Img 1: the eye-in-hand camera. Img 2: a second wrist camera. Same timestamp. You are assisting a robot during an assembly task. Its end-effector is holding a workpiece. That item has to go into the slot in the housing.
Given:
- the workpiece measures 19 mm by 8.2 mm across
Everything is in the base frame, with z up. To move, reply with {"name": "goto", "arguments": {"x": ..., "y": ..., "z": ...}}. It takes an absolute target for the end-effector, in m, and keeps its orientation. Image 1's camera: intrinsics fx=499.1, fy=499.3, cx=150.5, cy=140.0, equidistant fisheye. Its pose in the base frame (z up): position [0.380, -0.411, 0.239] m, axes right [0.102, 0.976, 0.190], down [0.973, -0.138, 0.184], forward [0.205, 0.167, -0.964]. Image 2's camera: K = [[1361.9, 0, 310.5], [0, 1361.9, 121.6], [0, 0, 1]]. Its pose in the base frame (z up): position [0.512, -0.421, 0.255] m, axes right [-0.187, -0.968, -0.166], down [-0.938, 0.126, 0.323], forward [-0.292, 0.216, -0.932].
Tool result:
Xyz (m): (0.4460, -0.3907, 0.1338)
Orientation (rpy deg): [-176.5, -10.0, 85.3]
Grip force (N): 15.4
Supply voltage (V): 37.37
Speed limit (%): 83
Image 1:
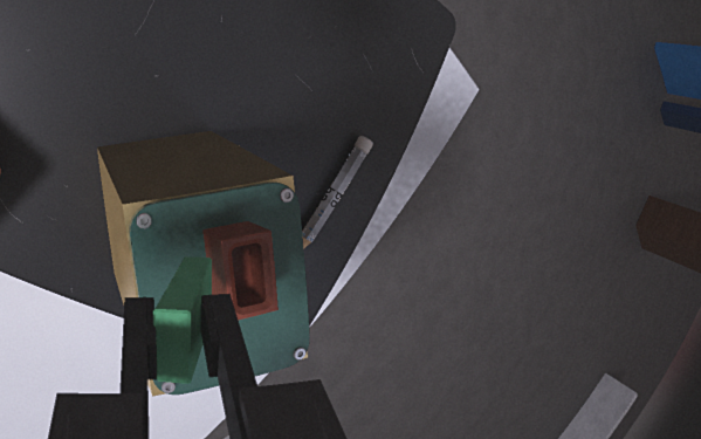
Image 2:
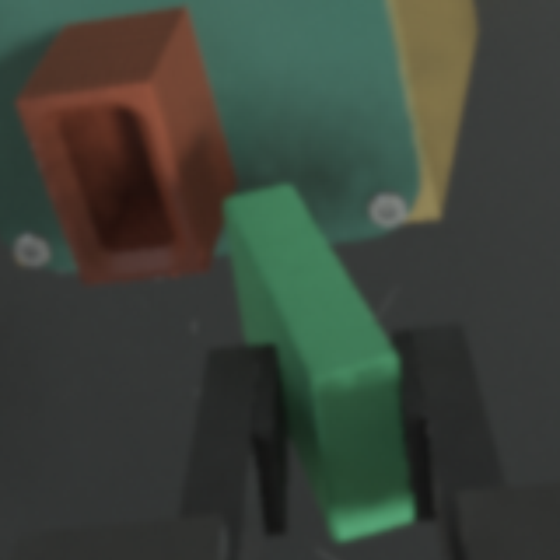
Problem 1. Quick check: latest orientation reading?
[-176.5, -10.0, 85.3]

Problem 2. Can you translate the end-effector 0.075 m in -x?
{"name": "goto", "arguments": {"x": 0.3710, "y": -0.3907, "z": 0.1338}}
